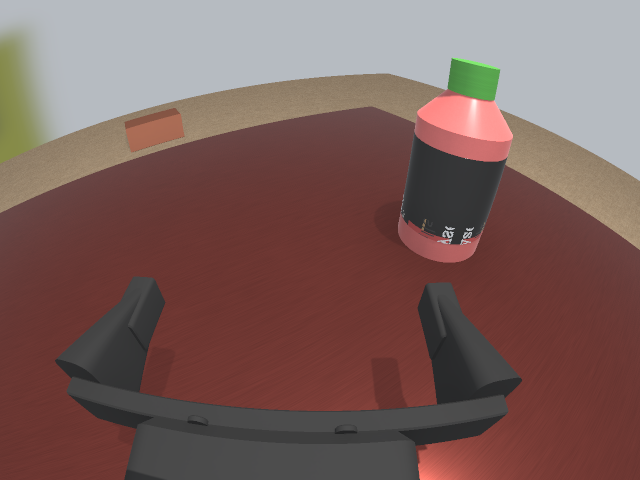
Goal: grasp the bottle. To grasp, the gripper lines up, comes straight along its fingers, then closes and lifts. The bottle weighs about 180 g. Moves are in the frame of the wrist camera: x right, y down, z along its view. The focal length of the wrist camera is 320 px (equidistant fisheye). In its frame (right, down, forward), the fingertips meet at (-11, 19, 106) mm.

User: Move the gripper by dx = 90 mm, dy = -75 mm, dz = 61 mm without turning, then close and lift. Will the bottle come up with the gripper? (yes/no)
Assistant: yes

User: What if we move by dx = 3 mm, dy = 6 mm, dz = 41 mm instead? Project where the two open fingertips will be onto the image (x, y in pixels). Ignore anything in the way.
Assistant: (205, 290) and (399, 293)
